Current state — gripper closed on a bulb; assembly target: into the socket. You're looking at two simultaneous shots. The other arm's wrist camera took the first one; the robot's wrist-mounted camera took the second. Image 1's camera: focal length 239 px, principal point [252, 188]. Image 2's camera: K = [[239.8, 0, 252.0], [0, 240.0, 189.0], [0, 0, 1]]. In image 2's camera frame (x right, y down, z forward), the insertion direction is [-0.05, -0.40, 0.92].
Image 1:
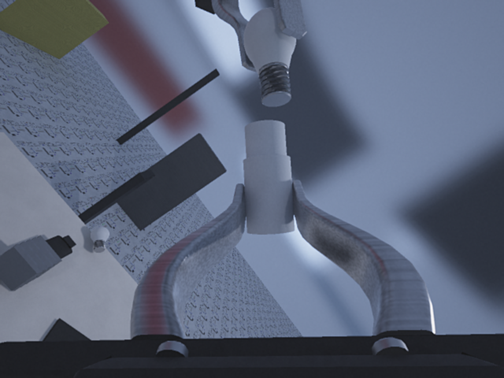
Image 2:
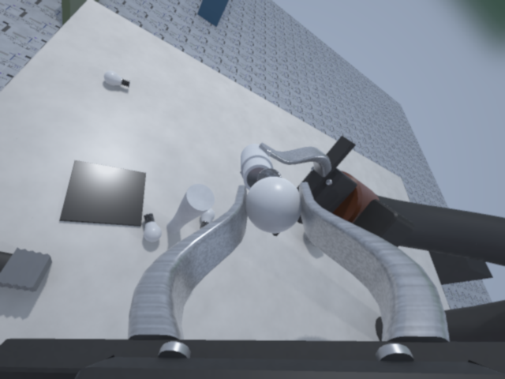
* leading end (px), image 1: [276, 100]
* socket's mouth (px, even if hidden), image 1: [264, 127]
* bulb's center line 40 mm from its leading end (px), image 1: [267, 19]
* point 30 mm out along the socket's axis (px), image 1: [260, 64]
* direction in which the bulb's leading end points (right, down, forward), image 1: [0.10, 0.99, -0.10]
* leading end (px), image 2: [269, 179]
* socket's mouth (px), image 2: [258, 179]
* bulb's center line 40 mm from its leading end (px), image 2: [275, 217]
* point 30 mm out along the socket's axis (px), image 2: [263, 201]
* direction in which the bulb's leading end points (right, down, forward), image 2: [0.00, -0.41, 0.91]
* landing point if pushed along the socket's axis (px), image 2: [267, 172]
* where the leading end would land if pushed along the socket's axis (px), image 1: [277, 125]

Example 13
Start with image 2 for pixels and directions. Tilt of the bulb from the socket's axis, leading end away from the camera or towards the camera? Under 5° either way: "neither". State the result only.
neither

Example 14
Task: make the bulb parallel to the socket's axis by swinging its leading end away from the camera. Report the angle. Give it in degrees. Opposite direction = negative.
0

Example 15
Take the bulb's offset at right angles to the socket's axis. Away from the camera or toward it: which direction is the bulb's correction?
Away from the camera.

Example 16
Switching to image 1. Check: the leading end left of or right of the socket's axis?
right

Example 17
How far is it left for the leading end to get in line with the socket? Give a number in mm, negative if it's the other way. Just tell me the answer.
6
